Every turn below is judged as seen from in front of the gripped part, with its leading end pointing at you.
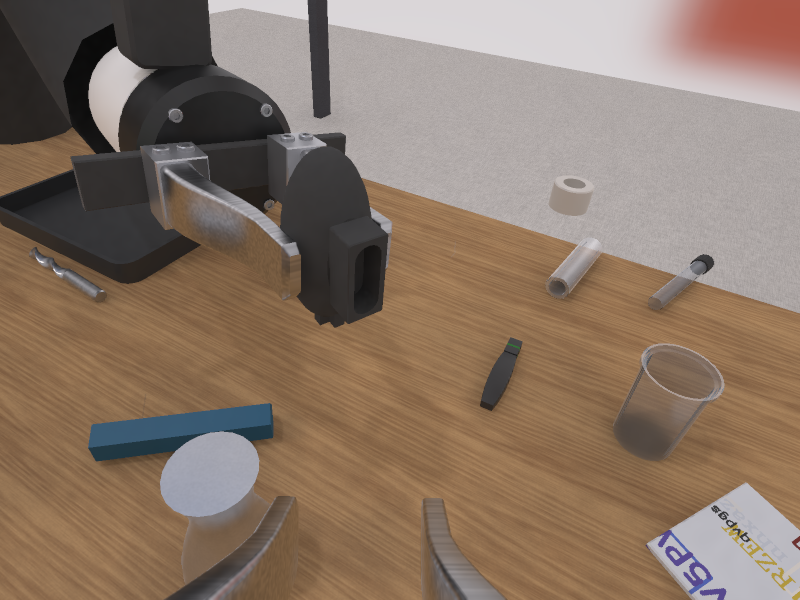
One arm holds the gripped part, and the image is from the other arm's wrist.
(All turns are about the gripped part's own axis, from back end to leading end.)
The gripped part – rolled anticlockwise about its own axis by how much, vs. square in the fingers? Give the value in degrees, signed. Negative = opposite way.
6
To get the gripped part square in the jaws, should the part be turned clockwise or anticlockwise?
Clockwise
